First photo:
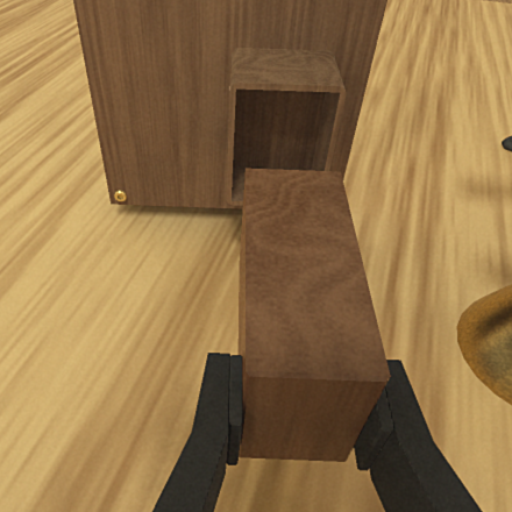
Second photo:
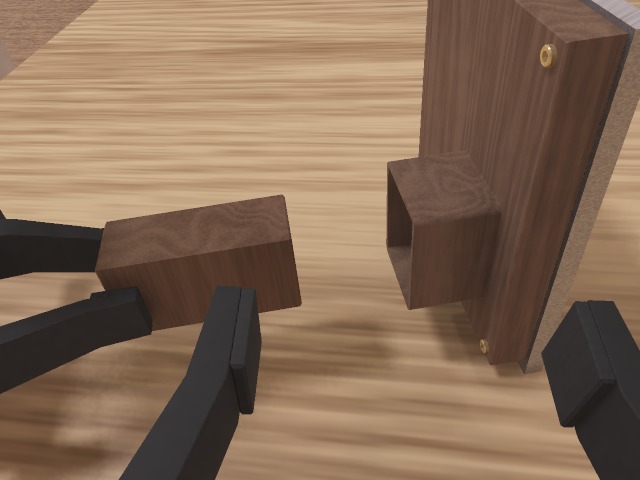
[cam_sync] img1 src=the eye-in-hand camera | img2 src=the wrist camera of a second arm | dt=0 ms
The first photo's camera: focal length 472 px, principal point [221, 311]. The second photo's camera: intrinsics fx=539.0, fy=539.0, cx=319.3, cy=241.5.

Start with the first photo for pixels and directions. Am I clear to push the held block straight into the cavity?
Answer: Yes. It's lined up and straight, so slide it straight in.
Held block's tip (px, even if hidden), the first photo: [285, 220]
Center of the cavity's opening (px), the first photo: [280, 152]
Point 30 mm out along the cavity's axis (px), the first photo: [285, 204]
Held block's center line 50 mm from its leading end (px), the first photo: [297, 364]
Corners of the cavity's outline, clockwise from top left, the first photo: [236, 88], [340, 92], [317, 204], [231, 201]
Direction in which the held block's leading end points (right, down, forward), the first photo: [0.03, -0.75, 0.66]
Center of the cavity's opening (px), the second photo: [398, 236]
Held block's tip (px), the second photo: [293, 250]
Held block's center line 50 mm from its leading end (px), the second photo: [156, 272]
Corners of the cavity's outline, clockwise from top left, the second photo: [388, 166], [412, 222], [408, 306], [387, 247]
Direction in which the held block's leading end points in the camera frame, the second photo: [0.99, -0.16, 0.05]
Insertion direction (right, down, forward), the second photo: [0.99, -0.16, 0.06]
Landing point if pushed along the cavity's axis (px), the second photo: [397, 234]
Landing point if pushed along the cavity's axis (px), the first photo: [278, 150]
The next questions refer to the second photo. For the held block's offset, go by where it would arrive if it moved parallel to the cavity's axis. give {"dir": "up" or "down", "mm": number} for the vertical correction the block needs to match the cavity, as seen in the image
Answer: {"dir": "down", "mm": 1.1}
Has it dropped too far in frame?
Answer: No
